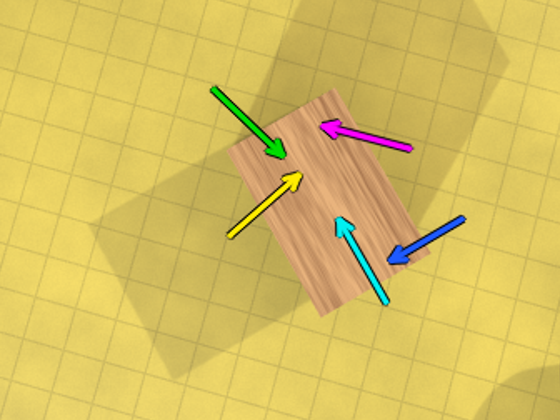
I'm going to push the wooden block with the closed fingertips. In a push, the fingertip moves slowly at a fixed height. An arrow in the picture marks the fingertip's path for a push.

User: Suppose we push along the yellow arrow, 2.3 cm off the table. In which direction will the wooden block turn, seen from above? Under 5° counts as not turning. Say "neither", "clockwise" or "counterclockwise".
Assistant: clockwise
